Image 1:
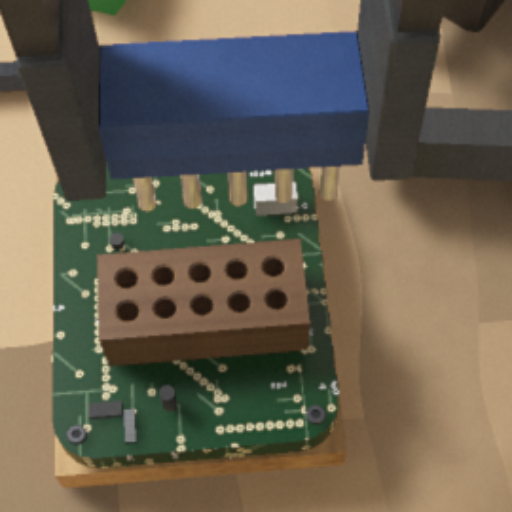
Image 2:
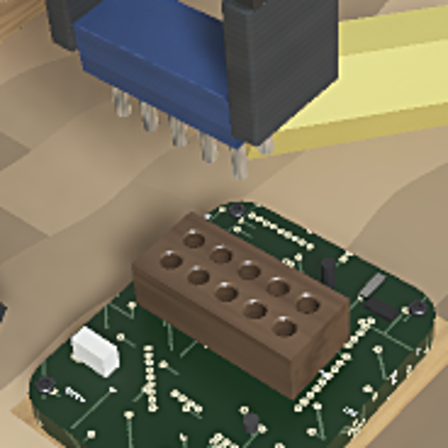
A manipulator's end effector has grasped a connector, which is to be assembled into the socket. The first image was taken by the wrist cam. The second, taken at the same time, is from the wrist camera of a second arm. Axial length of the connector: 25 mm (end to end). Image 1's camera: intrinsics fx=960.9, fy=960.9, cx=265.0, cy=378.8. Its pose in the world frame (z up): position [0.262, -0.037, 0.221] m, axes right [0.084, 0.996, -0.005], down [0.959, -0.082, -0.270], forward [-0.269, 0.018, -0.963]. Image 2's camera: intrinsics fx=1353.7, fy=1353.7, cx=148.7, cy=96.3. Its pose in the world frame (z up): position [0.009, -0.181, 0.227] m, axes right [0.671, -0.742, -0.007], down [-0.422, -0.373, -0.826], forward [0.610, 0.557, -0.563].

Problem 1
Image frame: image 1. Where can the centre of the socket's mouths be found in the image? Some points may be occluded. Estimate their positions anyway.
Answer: (201, 288)

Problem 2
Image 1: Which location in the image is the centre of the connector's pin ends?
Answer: (237, 180)

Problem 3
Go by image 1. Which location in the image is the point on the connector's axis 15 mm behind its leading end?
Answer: (233, 122)

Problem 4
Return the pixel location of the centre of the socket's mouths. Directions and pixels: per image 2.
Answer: (237, 281)

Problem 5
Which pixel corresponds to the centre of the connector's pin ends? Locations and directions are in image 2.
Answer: (193, 130)

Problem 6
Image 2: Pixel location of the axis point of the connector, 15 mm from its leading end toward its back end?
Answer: (183, 75)

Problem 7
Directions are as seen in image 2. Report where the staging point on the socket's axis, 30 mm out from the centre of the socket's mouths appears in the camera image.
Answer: (229, 182)

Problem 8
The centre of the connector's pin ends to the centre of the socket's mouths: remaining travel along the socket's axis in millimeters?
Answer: 39.2 mm

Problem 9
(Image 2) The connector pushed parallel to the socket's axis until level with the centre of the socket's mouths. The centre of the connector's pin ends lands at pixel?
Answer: (206, 261)

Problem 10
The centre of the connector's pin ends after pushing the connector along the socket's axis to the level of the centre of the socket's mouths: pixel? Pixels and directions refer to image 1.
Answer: (244, 286)

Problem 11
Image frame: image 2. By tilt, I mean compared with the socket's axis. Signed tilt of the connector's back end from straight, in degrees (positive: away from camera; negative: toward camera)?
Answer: -2.1°

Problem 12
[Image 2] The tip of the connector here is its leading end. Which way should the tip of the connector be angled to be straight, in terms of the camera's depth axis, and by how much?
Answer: Toward the camera, 2.1°

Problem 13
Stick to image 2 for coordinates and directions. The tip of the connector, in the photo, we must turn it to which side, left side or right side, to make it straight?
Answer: left

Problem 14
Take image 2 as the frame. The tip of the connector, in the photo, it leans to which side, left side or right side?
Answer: right

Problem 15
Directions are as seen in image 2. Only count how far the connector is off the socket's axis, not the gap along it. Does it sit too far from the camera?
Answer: Yes.
